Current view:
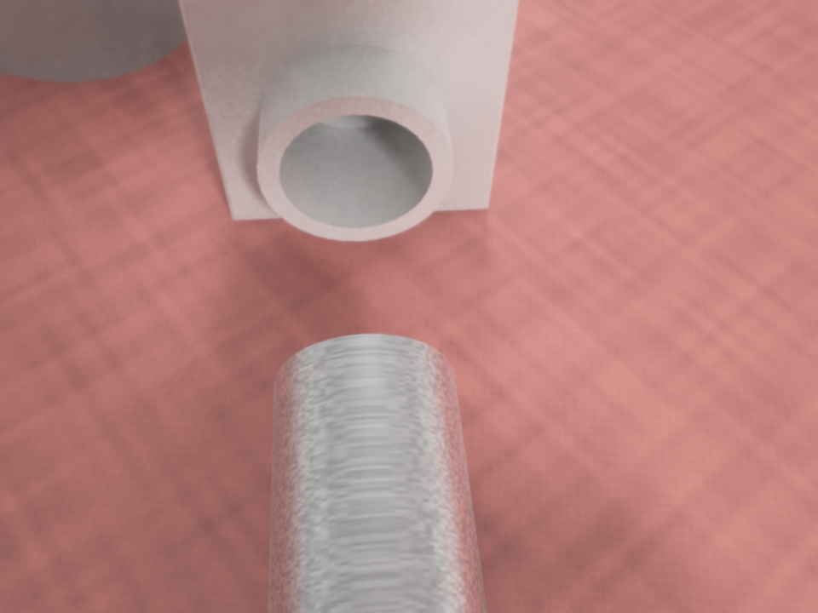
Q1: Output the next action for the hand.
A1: It's lined up and straight, so guide it straight in.
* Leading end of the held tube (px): (365, 384)
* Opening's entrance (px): (356, 176)
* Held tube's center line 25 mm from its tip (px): (375, 568)
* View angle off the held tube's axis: 59.3 degrees
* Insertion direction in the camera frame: [-0.08, -0.80, 0.59]
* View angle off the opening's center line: 43.5 degrees
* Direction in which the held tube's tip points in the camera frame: [-0.08, -0.80, 0.59]
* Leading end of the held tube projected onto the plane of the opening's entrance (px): (354, 176)
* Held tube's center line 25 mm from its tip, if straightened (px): (375, 568)
